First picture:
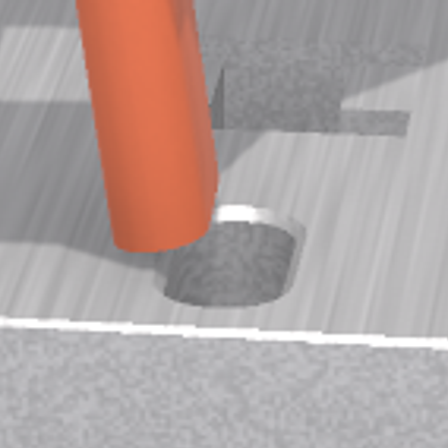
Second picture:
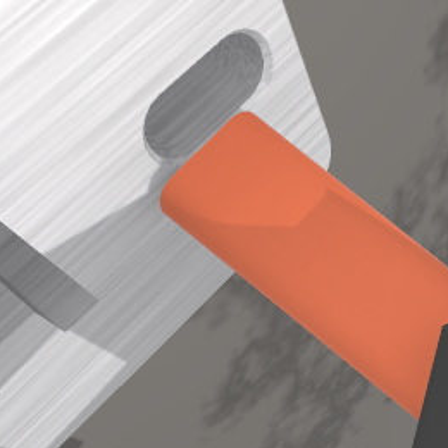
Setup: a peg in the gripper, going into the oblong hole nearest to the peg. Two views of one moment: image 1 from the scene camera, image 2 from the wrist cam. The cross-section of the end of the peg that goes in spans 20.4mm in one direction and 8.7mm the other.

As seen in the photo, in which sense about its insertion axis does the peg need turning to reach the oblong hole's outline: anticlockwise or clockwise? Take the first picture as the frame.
clockwise
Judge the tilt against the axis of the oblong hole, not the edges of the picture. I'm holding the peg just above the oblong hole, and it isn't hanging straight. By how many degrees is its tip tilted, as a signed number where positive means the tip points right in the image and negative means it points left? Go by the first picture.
9°
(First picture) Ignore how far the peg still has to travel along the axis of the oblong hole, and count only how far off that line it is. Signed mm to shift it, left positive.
-5.8 mm
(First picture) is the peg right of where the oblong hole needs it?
no
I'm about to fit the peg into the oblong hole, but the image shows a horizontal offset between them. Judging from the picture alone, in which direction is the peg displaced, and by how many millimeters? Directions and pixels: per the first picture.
Left, 5.8 mm.
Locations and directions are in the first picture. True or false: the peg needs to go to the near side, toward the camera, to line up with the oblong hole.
True
